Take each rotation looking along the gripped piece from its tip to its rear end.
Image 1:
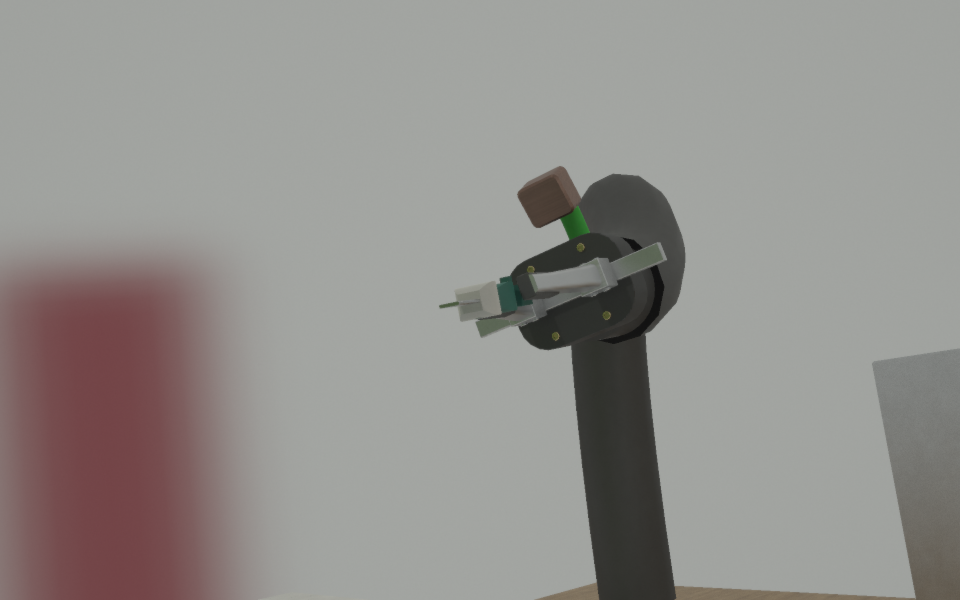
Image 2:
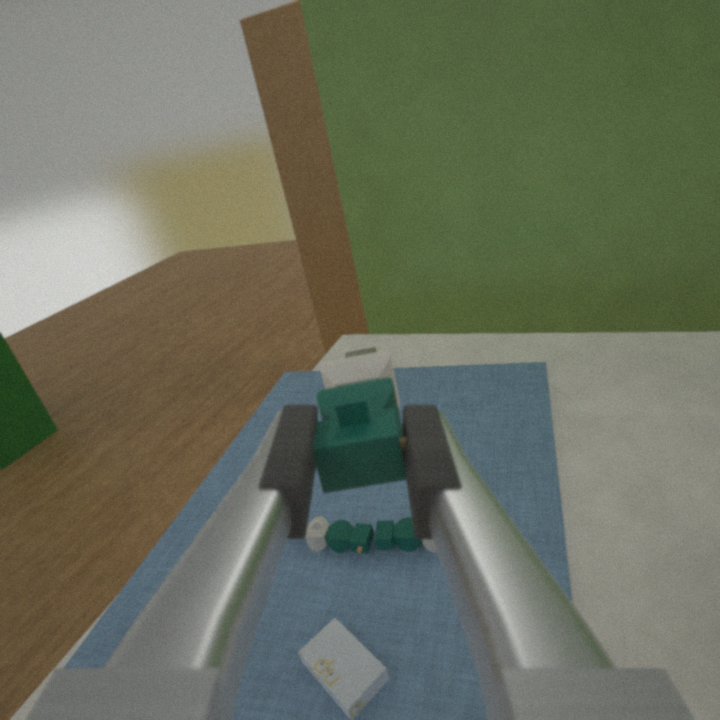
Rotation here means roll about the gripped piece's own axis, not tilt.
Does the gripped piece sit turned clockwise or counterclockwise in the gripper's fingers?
Clockwise
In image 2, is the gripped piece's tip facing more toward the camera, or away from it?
Away
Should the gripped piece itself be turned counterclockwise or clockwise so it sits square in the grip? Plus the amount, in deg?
11° counterclockwise
